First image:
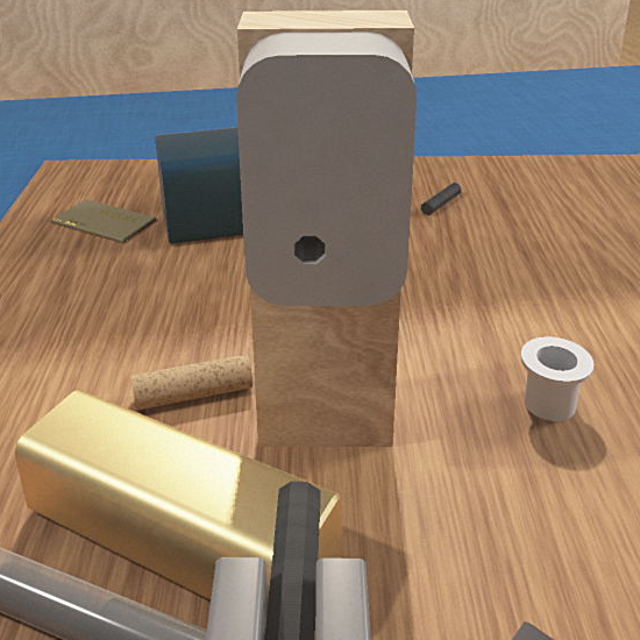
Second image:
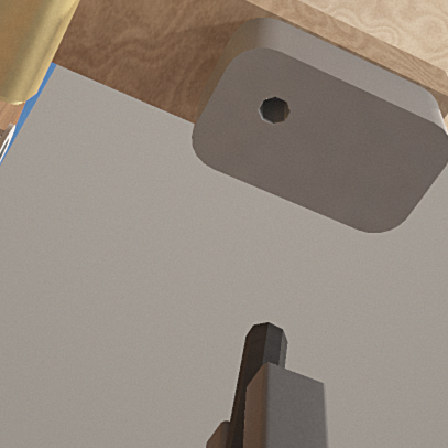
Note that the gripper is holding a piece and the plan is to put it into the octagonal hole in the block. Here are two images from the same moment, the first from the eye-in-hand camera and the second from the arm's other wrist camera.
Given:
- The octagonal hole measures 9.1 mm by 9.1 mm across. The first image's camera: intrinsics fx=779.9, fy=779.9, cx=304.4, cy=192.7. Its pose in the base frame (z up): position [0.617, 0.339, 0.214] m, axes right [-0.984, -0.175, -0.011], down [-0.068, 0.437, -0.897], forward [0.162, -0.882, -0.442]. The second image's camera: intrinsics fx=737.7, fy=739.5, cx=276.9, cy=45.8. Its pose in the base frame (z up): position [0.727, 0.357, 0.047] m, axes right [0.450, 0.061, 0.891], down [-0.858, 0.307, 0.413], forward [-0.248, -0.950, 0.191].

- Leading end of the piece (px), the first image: [299, 493]
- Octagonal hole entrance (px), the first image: [309, 250]
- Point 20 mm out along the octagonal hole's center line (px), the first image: [309, 287]
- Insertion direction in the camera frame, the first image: [0.01, -0.44, 0.90]
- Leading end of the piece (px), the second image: [267, 337]
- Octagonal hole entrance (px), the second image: [274, 110]
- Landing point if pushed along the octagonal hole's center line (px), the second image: [274, 107]
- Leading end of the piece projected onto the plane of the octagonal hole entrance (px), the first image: [305, 251]

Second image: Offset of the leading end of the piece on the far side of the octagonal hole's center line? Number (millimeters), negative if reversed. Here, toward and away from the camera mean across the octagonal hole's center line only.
-1

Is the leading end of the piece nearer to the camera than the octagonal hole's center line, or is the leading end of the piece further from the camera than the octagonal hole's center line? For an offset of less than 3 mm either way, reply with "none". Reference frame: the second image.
none

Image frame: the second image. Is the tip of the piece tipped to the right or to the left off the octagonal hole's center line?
Right

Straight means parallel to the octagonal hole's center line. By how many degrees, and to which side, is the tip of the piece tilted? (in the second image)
5° to the right

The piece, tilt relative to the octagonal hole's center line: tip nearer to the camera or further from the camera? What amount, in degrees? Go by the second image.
Further, 5°
